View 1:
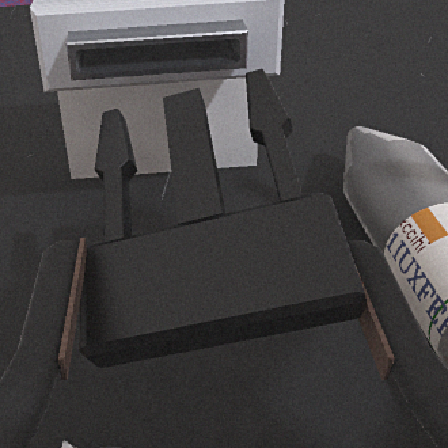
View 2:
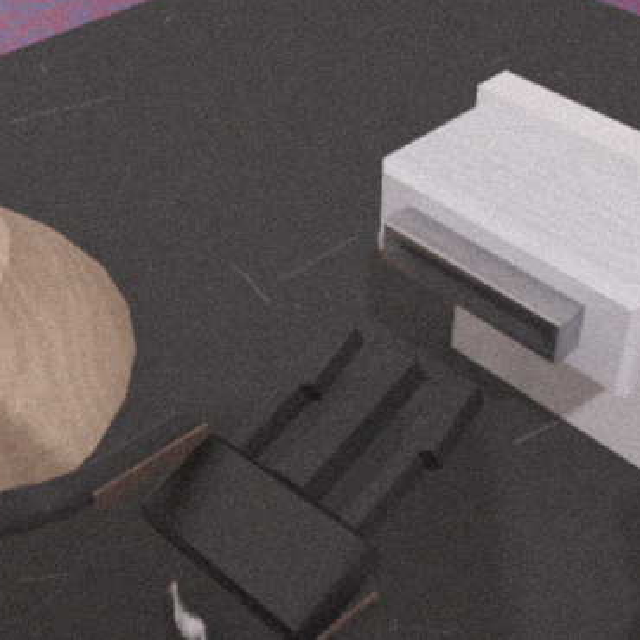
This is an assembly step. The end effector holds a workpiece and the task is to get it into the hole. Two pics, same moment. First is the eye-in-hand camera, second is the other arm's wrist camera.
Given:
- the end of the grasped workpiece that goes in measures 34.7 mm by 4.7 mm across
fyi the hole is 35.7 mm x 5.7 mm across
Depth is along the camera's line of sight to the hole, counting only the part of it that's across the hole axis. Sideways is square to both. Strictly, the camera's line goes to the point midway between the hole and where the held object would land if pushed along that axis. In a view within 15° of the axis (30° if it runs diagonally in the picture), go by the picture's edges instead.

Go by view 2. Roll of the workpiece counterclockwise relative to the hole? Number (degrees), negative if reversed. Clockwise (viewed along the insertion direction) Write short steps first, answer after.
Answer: Across its leading end, its midline runs from (346, 328) to (480, 393)
Matched to the hole, that would run from (339, 312) to (487, 409)
So it's rolled about 16° counterclockwise
Final answer: 16
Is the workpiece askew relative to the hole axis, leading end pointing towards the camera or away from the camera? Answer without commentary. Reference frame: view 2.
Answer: Towards
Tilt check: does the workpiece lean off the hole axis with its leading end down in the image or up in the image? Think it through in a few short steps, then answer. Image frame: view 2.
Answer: Leading end at (409, 358)
30 mm back along its center line: (279, 504)
If it were straight, that would be at (267, 464)
The difference has a component of 40.9 px down in the image
At about 7.01 px/mm, that's 40.9 / 7.01 = 5.8 mm
Its tail end leans asin(5.8 / 30) = 11° that way, so its leading end points up in the image
Final answer: Up
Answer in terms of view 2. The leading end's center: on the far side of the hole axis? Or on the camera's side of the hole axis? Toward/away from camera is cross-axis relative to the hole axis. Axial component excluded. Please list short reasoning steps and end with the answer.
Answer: View 2: leading end at (409, 358), hole at (464, 290)
View 1: leading end at (183, 98), hole at (158, 56)
Let g be the gap along the axis, d the offset away from view 2's camera, and s the offset downward in view 2
s ≈ 3.7 mm
In view 2 it looks 13.5 mm out along the axis: 0.78 g + 0.62 d - 0.01 s = 13.5
In view 1 it looks 3.7 mm across the axis (right is positive): -0.61 d + 0.79 s = 3.7
Solving: g = 18.4 mm, d = -1.3 mm
Final answer: Camera's side
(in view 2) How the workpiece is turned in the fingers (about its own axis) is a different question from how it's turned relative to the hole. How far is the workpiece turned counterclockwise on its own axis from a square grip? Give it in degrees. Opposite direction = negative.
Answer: 17
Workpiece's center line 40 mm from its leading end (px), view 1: (216, 311)
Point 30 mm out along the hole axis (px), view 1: (167, 128)
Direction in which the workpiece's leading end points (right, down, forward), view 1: [-0.08, -0.73, 0.68]
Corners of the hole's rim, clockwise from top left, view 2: (389, 231), (551, 328), (547, 354), (387, 256)
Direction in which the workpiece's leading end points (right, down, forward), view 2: [0.64, -0.64, 0.43]
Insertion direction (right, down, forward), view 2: [0.67, -0.39, 0.64]
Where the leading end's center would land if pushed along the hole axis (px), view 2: (481, 305)
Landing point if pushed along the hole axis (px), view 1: (175, 59)
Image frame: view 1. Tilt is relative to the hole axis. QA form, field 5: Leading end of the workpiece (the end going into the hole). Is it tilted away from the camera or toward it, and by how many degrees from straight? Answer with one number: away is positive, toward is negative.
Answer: -19°
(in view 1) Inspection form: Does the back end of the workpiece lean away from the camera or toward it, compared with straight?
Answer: The back end leans 19° away from the camera.
